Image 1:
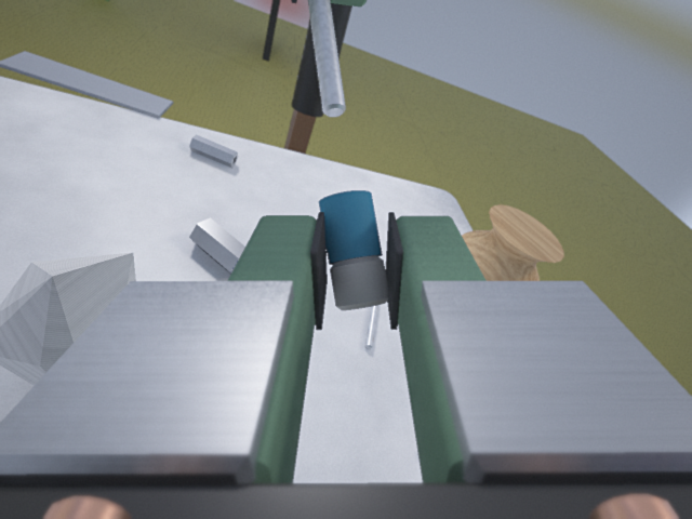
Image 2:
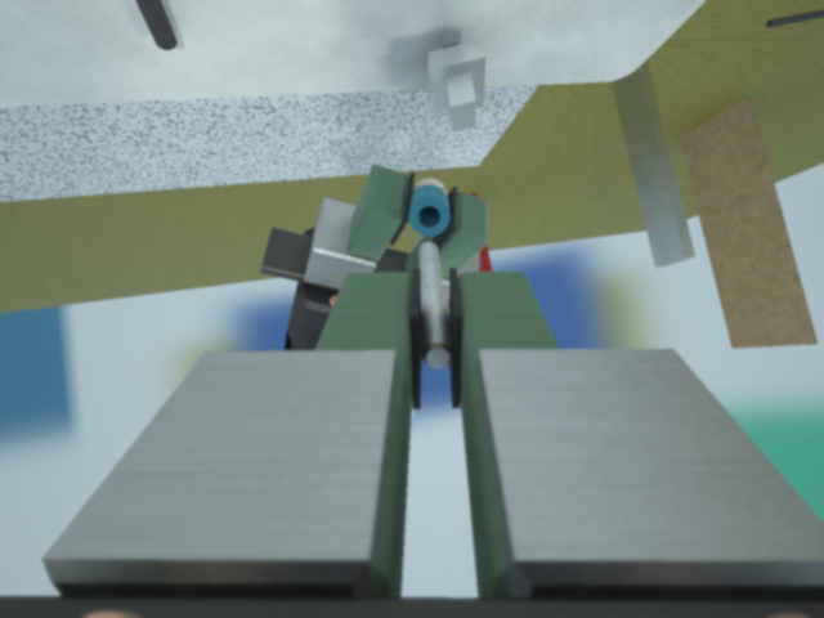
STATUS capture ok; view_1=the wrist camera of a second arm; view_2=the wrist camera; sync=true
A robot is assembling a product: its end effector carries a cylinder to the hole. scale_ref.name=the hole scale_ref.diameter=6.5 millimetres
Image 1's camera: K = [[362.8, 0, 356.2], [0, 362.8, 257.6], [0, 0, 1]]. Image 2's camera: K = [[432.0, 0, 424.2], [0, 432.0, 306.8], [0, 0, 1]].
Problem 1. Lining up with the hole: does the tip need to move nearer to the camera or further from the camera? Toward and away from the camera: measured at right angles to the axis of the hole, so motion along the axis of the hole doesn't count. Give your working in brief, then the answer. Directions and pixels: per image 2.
Image 2: tip at (428, 250), hole at (429, 216)
Image 1: tip at (334, 112), hole at (345, 198)
Let g be the gap along the axis, d the offset away from image 2's camera, and s the offset to the right in image 2
s ≈ -0.2 mm
In image 2 it looks 8.4 mm out along the axis: 0.3 g + 0.95 d = 8.4
In image 1 it looks 18.4 mm out along the axis: 0.97 g + 0.23 d - 0.08 s = 18.4
Solving: g = 18.2 mm, d = 3.1 mm
So: nearer

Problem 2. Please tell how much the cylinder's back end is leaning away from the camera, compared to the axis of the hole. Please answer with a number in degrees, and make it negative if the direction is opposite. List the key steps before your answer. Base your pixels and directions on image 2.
If it were straight, the cylinder would be seen about 22° from end-on
It's seen about 21° from end-on
Its back end leans 22 - 21 = 1° nearer to the camera, so its tip points further from the camera
So: -1

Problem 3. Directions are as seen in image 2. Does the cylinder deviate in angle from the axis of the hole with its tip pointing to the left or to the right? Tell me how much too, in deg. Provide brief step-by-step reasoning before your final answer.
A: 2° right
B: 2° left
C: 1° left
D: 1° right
Tip at (428, 250)
30 mm back along its center line: (433, 305)
If it were straight, that would be at (427, 307)
The difference has a component of 5.7 px to the right
At about 5.14 px/mm, that's 5.7 / 5.14 = 1.1 mm
Its back end leans asin(1.1 / 30) = 2° that way, so its tip points to the left
So: B

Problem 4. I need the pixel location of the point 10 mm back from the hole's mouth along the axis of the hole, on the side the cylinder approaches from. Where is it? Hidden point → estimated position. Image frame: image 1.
(337, 154)

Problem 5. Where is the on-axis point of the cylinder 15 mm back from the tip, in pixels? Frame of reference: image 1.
(325, 48)

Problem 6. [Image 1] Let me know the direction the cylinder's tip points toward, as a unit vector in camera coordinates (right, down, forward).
[0.14, 0.98, -0.11]

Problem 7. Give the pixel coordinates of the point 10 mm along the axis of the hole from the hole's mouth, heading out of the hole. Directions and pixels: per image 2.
(429, 228)

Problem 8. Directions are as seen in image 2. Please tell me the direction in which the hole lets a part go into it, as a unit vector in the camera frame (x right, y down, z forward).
[0.01, -0.49, 0.87]

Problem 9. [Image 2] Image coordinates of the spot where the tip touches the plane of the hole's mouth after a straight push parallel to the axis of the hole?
(428, 227)

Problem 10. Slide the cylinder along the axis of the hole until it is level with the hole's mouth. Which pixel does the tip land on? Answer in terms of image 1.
(348, 194)
